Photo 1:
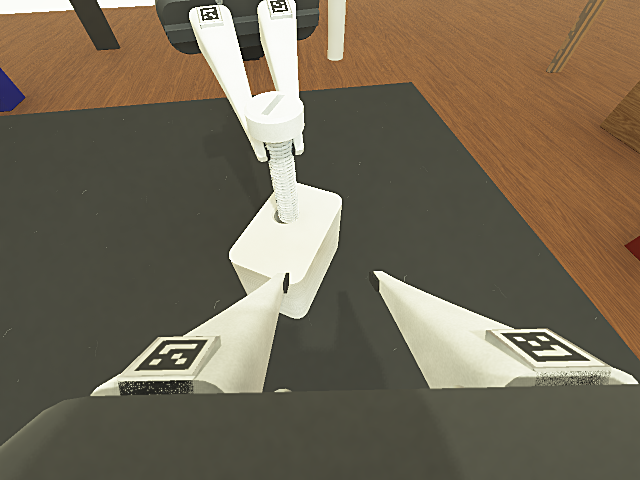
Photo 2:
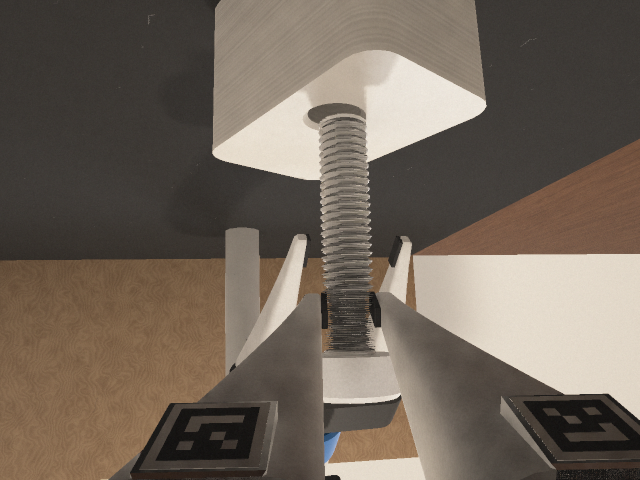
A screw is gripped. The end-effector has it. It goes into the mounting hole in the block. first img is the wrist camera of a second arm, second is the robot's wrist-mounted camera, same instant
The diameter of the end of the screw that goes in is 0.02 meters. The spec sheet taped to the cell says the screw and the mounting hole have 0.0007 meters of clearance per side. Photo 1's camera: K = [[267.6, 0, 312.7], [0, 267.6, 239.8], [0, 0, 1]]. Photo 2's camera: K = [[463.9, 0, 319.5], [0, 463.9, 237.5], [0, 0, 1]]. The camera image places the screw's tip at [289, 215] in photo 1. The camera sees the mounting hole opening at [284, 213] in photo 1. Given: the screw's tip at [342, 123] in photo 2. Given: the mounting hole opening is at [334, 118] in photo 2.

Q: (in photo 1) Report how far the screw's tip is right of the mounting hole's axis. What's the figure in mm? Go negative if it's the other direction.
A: 3.8

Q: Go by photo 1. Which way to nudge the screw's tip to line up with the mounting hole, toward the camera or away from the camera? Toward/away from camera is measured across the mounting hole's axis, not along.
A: away

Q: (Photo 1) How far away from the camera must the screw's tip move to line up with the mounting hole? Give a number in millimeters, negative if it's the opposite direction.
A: 3.3

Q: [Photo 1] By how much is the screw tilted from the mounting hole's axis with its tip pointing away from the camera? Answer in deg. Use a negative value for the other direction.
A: 0.9

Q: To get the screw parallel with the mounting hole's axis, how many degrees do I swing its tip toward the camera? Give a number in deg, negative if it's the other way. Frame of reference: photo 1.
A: 0.9

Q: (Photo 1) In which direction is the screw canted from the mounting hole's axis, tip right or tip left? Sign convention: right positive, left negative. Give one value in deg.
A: 0.4
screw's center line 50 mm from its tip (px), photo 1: [283, 174]
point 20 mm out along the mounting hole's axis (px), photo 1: [282, 198]
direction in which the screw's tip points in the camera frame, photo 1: [0.02, 0.59, 0.81]
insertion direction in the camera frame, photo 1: [0.02, 0.60, 0.80]
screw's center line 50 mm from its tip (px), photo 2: [346, 243]
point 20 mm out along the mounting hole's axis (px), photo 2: [336, 165]
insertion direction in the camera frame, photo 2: [-0.03, -0.98, 0.20]
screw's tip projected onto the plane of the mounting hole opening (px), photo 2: [342, 122]
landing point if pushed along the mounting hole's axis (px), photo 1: [289, 215]

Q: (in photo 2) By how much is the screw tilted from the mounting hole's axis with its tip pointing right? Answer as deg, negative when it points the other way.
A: 0.5
